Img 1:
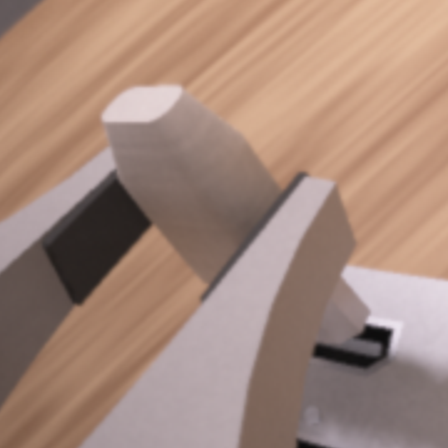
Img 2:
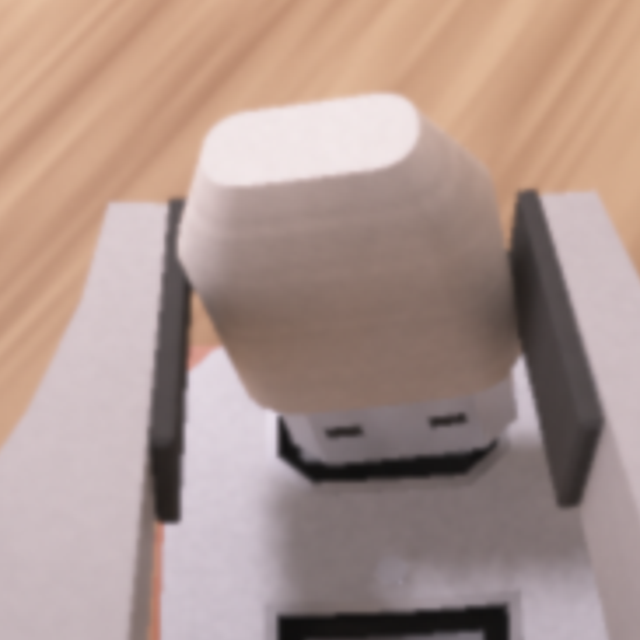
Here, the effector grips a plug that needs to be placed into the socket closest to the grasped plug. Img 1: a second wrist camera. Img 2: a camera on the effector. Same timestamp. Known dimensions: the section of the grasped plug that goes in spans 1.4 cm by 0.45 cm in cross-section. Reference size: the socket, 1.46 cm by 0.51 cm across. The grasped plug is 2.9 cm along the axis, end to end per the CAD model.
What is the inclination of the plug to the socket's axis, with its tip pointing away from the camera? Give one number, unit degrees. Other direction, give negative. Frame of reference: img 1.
-14

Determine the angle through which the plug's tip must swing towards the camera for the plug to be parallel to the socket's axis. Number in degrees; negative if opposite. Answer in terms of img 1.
-14

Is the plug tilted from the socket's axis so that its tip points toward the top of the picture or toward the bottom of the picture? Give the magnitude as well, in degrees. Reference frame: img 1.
14 deg down

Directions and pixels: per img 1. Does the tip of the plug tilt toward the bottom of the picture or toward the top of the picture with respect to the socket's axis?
down

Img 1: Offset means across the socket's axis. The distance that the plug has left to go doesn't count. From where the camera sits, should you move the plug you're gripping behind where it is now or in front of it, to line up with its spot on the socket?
Behind

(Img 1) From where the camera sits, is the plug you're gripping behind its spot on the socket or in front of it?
In front

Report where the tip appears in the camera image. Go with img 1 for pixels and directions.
[313, 323]

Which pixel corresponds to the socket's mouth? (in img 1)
[332, 339]

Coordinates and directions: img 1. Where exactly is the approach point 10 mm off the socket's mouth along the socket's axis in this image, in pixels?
[278, 304]

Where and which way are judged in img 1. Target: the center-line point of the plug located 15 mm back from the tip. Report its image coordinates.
[225, 219]

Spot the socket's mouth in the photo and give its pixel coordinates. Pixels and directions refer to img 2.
[387, 445]

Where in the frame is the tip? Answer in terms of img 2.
[406, 428]

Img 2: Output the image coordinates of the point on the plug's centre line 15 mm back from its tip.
[362, 300]

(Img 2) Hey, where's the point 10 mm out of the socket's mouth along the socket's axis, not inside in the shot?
[387, 412]

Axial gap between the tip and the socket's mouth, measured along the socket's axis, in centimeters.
0.54 cm

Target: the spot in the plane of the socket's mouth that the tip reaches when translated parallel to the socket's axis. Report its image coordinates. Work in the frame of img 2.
[405, 444]

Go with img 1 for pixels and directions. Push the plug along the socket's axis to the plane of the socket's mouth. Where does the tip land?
[341, 341]

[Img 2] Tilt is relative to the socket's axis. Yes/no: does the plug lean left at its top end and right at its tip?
yes

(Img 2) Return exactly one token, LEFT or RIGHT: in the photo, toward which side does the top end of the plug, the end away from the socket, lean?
LEFT
